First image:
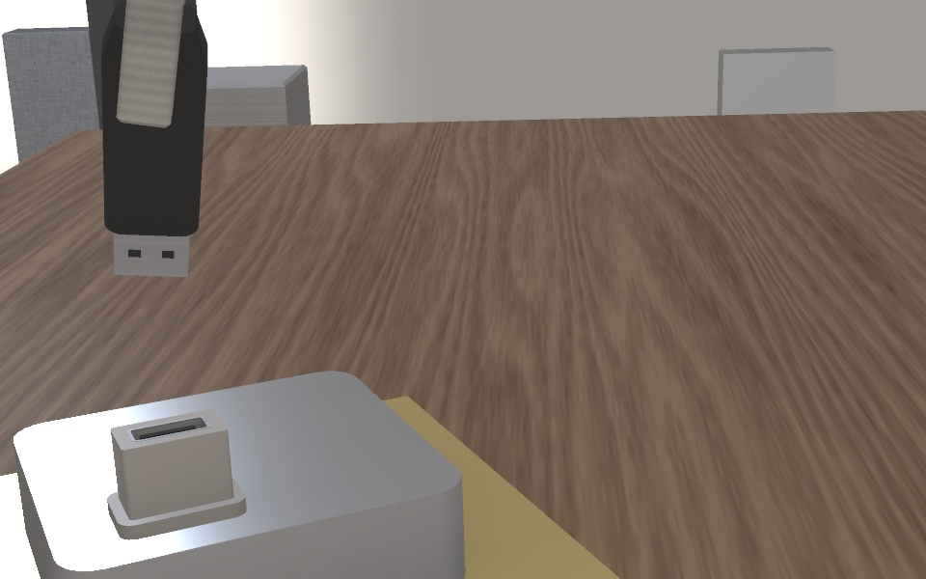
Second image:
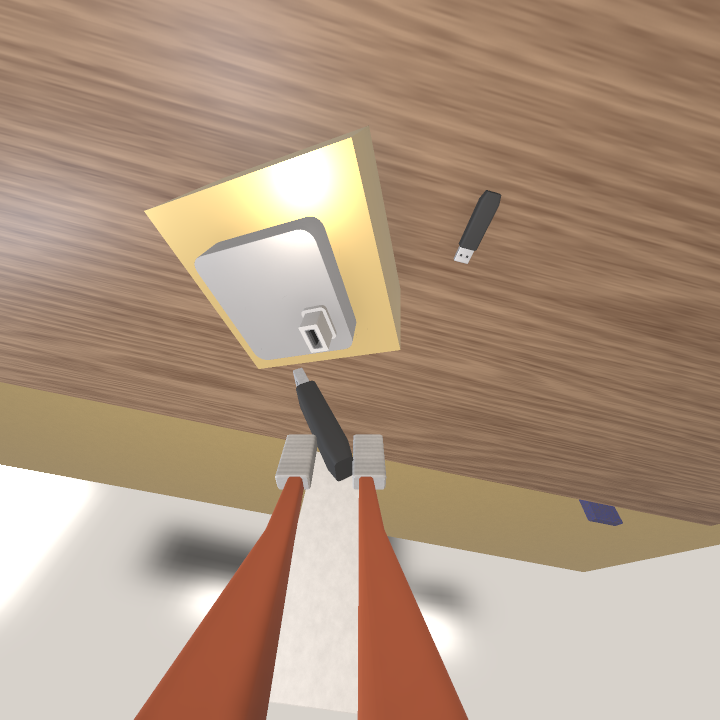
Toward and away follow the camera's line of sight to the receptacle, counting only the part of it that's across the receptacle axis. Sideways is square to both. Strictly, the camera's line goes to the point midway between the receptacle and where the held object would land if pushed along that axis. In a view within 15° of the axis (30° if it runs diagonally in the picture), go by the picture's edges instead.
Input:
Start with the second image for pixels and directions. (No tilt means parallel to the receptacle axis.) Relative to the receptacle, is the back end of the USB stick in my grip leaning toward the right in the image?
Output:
Yes

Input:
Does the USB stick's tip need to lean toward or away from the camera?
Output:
It needs to lean toward the camera.

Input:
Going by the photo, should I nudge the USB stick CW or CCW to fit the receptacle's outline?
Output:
Nudge it 15° CCW.

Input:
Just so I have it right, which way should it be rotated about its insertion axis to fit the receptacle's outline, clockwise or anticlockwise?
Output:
Anticlockwise

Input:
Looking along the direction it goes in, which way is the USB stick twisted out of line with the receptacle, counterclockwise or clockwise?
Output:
It's twisted 15° clockwise out of line.
